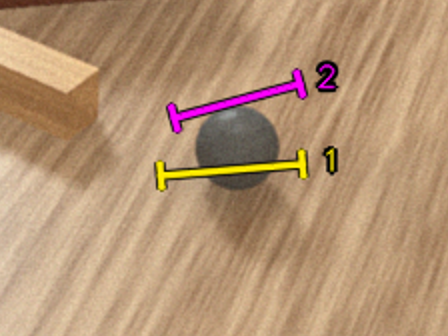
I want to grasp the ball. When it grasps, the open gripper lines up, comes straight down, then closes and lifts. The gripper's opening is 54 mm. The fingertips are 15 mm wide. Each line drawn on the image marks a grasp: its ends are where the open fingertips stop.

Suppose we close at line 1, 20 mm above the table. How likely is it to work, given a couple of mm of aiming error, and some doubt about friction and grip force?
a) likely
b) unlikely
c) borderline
b
